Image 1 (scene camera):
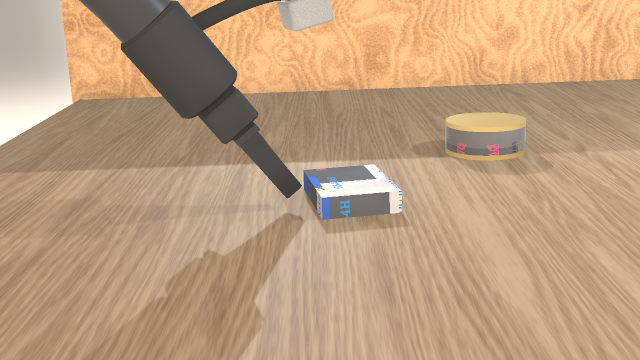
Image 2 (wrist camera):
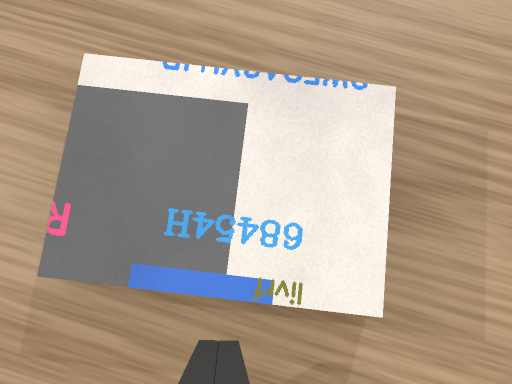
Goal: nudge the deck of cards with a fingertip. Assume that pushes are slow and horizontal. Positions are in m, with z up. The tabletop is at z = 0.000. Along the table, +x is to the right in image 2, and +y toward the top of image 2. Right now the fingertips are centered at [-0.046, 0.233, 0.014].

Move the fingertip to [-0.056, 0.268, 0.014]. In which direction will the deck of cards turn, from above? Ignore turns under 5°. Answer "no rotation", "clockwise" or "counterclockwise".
clockwise

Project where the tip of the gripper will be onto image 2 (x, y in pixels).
[187, 235]

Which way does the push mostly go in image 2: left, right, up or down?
up

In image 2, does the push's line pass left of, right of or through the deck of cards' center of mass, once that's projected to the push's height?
Left of it
